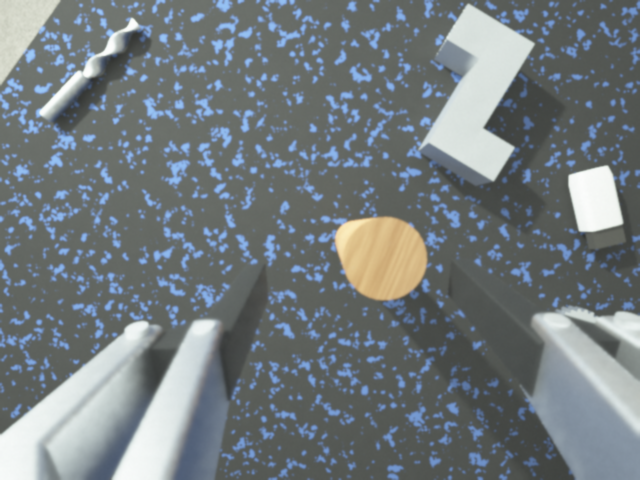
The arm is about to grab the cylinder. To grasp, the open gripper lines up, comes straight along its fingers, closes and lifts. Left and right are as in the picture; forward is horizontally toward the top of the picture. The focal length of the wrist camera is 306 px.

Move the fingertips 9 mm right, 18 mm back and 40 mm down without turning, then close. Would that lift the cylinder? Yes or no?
No

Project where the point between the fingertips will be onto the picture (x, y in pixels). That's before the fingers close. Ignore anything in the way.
[367, 301]

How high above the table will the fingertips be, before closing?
69 mm
